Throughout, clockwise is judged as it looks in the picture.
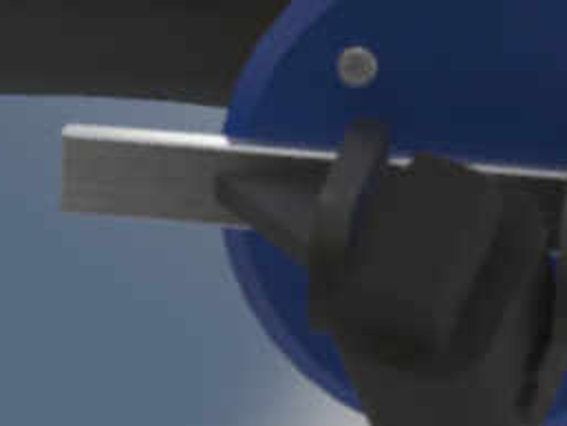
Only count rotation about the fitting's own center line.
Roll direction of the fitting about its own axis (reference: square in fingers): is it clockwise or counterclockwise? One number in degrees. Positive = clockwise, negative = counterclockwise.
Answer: 17.0
